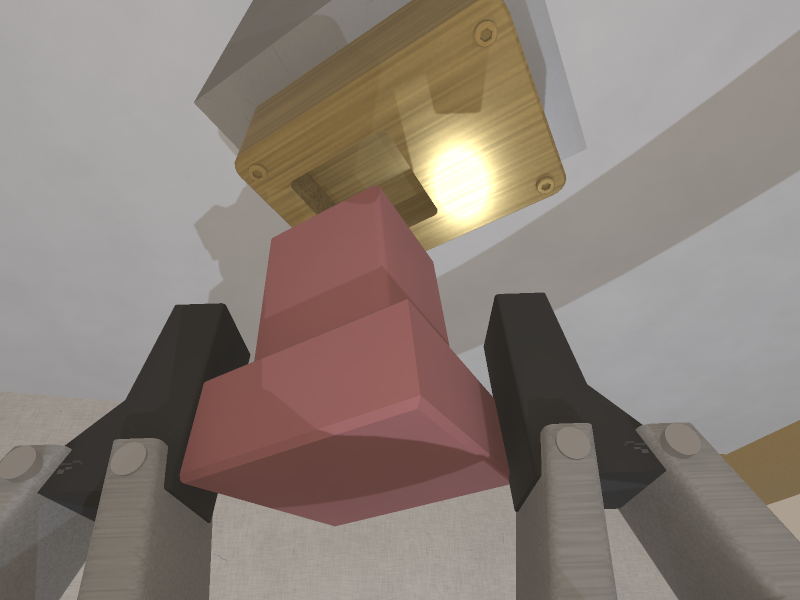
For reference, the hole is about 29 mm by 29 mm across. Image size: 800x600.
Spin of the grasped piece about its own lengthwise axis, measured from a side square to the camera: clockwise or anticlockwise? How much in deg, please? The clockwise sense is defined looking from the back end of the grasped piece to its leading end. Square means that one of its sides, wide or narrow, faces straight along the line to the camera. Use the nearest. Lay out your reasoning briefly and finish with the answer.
Across its leading end, its midline runs from [307, 275] to [409, 228]
Square to the camera, that would run from [295, 254] to [415, 251]
So it's rolled about 31° anticlockwise
So: Anticlockwise, 31 degrees

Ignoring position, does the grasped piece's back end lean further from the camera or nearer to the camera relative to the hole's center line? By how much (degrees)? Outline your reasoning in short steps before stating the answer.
If it were straight, the grasped piece would be seen about 44° from end-on
It's seen about 44° from end-on
Its back end leans 44 - 44 = 0°
So: 0 degrees

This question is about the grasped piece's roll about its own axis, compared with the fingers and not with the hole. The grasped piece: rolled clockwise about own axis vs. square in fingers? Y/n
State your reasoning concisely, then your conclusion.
Across its leading end, its midline runs from [307, 275] to [409, 228]
Square in the fingers, that would run from [295, 257] to [416, 248]
So it's rolled about 27° anticlockwise
So: No

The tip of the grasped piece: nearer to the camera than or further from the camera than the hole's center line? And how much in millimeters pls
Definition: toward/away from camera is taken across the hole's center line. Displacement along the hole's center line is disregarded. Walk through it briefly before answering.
Leading end at [356, 253], hole at [366, 198]
Gap along the axis ≈ 19.9 mm
Pushed straight in, it lands at [358, 201]
Its miss has a component of 3.2 px further from the camera
Scale that way ≈ 3.08 px/mm
Offset = 3.2 / 3.08 = 1.0 mm
So: Further, 1.0 mm
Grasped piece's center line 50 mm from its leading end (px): [364, 465]
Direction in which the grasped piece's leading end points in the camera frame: [-0.09, -0.77, 0.63]
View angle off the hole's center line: 37 degrees
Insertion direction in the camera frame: [-0.03, -0.76, 0.65]
